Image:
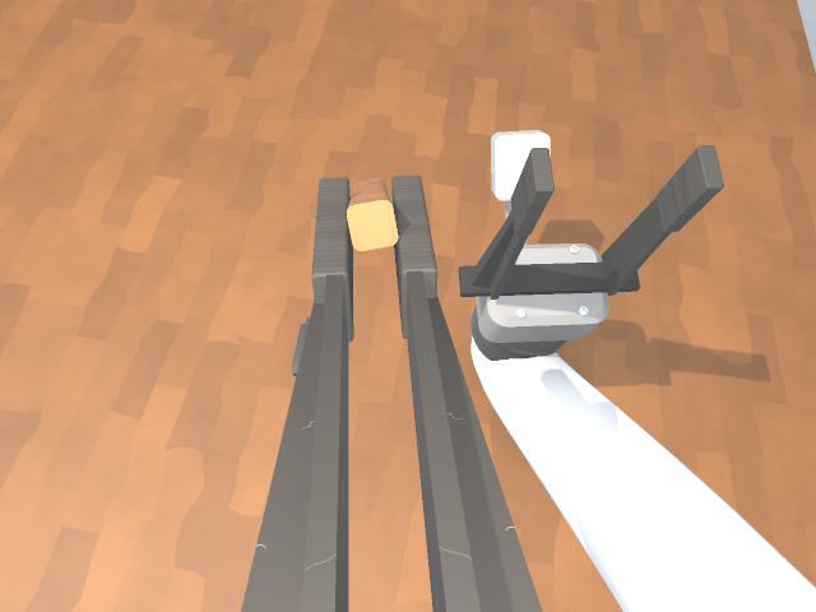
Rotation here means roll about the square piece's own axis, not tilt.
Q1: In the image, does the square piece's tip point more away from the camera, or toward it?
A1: away
